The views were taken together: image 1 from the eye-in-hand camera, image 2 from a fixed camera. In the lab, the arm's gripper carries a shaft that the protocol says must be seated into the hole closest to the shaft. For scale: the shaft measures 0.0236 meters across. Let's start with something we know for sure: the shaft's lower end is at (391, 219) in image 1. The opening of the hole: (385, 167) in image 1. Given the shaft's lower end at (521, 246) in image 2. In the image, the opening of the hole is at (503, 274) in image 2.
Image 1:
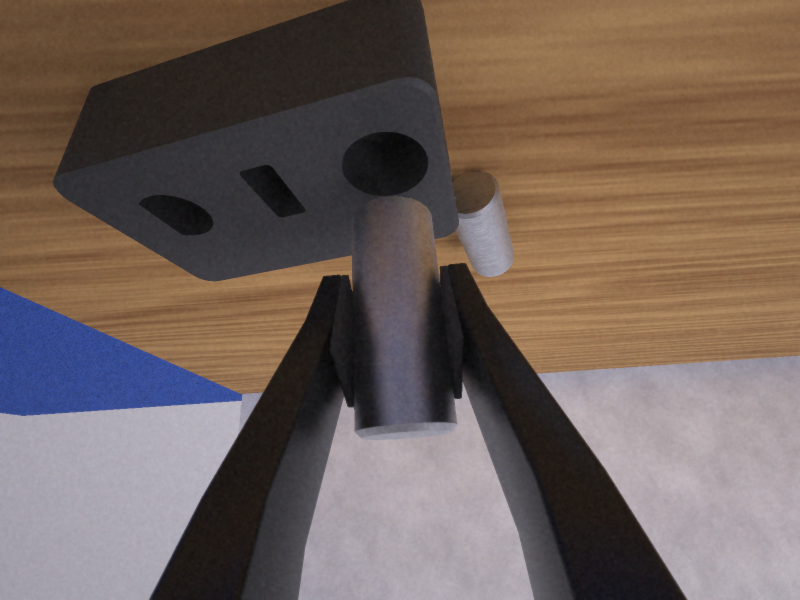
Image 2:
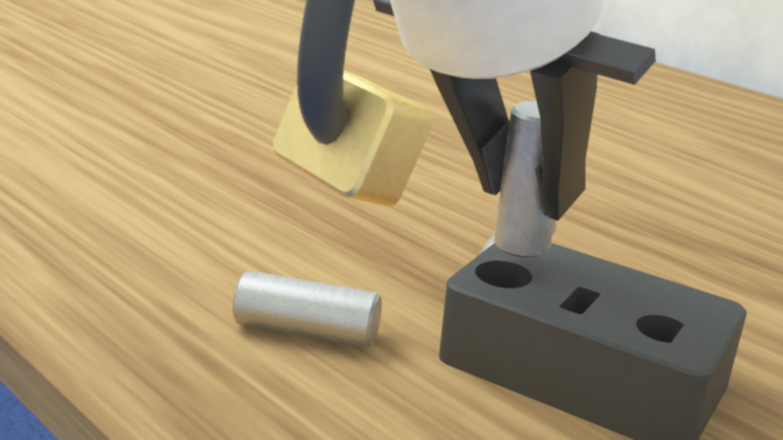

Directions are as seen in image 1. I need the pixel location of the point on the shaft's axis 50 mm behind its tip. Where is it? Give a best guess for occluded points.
(403, 390)
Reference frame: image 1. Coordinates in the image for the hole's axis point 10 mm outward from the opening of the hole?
(387, 195)
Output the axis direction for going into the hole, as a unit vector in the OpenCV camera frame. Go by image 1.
[-0.07, -0.91, 0.41]
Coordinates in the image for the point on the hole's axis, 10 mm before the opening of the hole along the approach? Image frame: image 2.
(506, 252)
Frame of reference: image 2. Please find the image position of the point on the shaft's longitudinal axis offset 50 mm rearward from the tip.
(537, 134)
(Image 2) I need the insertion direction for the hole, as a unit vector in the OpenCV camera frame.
[-0.07, 0.90, 0.43]
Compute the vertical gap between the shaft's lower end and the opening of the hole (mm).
9 mm
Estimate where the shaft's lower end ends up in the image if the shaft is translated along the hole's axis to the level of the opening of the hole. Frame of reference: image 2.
(518, 265)
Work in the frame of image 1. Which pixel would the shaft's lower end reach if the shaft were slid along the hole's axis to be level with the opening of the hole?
(389, 193)
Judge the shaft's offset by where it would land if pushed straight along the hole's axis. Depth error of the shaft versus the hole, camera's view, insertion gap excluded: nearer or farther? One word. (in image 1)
farther
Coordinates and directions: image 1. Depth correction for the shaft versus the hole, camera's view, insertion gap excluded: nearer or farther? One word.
nearer
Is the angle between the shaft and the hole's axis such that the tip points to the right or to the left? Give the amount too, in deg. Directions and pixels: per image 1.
0°
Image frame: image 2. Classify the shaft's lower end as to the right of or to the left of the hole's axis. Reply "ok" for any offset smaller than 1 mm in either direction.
Right
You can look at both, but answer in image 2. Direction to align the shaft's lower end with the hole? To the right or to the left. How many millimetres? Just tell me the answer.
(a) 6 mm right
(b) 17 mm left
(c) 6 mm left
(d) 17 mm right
c
